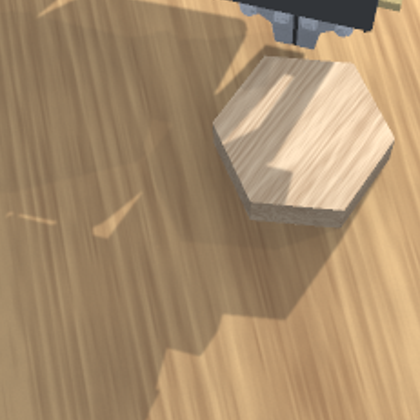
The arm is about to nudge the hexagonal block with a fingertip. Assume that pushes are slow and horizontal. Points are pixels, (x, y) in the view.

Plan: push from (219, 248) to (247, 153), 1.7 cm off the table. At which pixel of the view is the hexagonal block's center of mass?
(302, 141)

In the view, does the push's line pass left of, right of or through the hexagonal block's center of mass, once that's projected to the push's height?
Left of it

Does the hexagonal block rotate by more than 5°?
Yes
